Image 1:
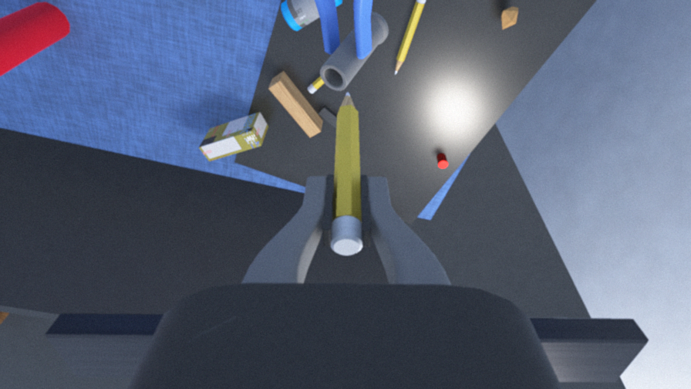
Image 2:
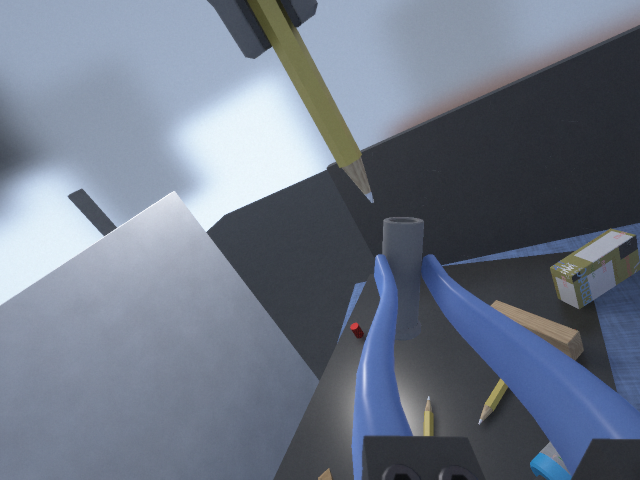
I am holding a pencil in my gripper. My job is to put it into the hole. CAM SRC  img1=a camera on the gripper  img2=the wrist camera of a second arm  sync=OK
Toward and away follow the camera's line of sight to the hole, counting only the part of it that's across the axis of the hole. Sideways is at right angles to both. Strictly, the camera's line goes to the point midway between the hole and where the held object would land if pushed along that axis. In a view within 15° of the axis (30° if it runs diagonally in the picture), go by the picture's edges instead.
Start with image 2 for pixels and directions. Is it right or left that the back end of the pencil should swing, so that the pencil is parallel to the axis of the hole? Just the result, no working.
right

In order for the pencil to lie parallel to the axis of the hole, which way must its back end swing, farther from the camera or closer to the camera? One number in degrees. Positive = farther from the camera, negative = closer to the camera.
+16

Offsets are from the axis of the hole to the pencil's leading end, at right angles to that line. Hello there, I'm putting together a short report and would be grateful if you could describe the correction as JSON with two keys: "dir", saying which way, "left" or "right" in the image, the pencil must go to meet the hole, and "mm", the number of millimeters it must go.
{"dir": "right", "mm": 13}

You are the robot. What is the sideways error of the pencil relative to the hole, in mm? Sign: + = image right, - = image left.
-13 mm

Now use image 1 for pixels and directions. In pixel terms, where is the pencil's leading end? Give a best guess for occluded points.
(347, 93)

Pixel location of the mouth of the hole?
(332, 78)

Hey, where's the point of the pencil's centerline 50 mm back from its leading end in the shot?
(347, 153)

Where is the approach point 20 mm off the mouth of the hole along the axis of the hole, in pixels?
(313, 102)

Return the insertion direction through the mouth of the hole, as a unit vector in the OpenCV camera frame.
[0.47, -0.75, 0.46]

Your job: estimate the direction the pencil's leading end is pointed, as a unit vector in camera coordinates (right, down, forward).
[0.01, -0.69, 0.72]

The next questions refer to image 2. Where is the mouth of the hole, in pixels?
(403, 220)

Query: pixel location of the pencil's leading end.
(372, 202)

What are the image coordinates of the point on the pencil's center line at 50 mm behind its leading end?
(310, 87)

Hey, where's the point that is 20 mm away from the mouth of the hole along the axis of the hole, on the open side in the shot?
(405, 170)

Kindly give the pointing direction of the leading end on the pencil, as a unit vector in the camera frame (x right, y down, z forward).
[0.51, 0.79, 0.34]

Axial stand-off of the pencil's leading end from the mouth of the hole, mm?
7 mm

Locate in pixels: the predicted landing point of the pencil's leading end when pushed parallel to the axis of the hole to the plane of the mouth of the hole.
(372, 219)

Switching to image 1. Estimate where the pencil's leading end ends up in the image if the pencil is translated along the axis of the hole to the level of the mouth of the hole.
(354, 84)

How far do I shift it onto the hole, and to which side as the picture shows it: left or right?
10 mm to the left

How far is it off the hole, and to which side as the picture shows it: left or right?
10 mm to the right
